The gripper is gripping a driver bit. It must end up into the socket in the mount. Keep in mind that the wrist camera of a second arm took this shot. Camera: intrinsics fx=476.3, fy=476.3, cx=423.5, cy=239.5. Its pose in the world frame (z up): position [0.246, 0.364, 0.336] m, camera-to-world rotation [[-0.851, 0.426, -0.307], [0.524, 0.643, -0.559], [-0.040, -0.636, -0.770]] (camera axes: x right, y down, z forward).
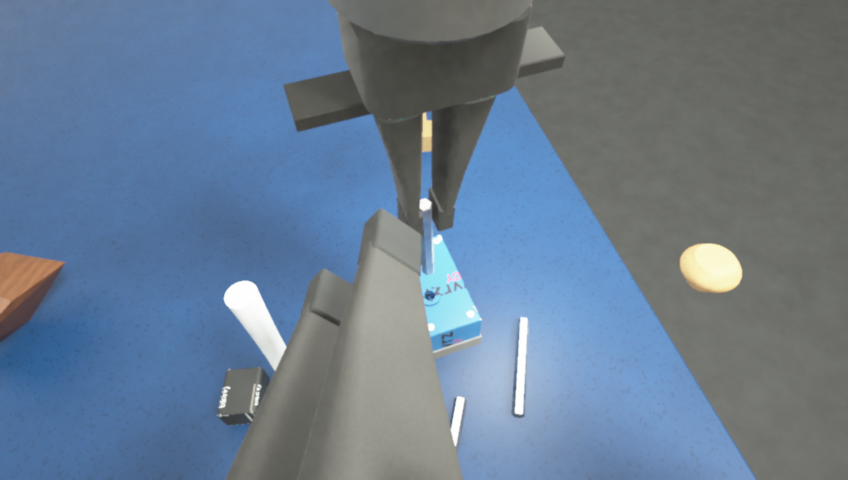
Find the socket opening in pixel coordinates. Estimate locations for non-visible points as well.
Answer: [429, 295]
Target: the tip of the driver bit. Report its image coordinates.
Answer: [428, 270]
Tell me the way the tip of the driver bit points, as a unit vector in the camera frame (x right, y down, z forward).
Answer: [0.04, 0.54, 0.84]
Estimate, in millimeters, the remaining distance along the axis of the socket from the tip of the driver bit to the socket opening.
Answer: 29.1 mm
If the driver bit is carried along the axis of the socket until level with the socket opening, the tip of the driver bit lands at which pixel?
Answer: [429, 295]
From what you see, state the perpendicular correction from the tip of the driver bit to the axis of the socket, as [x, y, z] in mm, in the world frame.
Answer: [0.0, 0.0, 0.0]
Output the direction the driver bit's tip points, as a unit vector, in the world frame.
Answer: [-0.06, -0.11, -0.99]
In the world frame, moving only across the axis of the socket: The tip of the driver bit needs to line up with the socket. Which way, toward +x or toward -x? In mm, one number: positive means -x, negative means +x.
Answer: 0.0
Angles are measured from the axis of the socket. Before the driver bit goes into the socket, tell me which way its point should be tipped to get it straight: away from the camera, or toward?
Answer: Toward
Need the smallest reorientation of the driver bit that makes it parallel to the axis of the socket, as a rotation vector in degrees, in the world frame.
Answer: [6, -4, 0]
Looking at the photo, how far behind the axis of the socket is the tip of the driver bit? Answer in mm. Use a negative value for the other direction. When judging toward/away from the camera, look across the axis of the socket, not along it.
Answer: 0.0
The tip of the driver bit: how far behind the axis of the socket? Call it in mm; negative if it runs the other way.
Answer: 0.0
